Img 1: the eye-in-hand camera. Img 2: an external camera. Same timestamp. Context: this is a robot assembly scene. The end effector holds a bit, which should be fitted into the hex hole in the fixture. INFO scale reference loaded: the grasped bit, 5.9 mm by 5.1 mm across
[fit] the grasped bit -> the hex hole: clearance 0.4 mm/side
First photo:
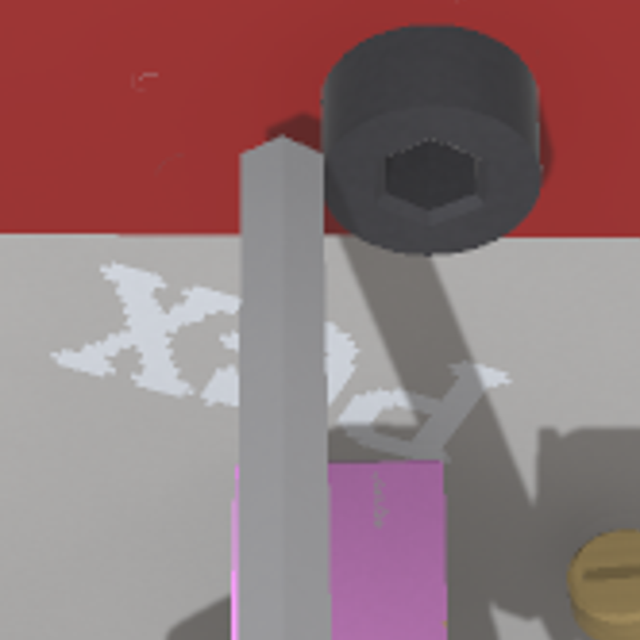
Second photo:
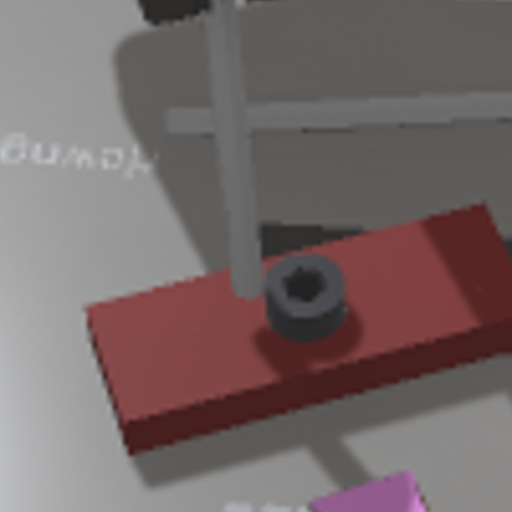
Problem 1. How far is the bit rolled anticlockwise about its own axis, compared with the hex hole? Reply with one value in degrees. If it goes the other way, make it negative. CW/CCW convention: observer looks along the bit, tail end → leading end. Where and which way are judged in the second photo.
-1

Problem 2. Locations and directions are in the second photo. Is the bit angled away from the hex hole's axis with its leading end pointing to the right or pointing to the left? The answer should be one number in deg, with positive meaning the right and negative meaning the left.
1

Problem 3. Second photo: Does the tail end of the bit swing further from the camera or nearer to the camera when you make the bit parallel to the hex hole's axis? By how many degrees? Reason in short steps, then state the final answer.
Leading end at (248, 289)
50 mm back along its center line: (224, 68)
If it were straight, that would be at (231, 98)
The difference has a component of 32.8 px further from the camera
At about 4.72 px/mm, that's 32.8 / 4.72 = 6.9 mm
Its tail end leans asin(6.9 / 50) = 8° that way, so its leading end points nearer to the camera
Answer: Nearer, 8 degrees

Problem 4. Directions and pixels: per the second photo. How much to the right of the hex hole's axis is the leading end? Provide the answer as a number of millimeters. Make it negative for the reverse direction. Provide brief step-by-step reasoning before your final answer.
Leading end at (248, 289), hex hole at (304, 284)
Gap along the axis ≈ 0.5 mm
Pushed straight in, it lands at (248, 291)
Its miss has a component of 56.4 px to the left
Scale that way ≈ 5.86 px/mm
Offset = 56.4 / 5.86 = 9.6 mm
Answer: -9.6
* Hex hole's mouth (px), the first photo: (431, 183)
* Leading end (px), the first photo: (282, 168)
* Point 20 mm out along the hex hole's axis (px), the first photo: (436, 430)
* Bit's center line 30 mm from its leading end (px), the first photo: (283, 507)
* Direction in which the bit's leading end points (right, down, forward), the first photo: [-0.03, -0.74, 0.67]
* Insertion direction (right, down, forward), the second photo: [-0.03, 0.62, 0.79]
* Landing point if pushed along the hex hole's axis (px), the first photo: (282, 163)
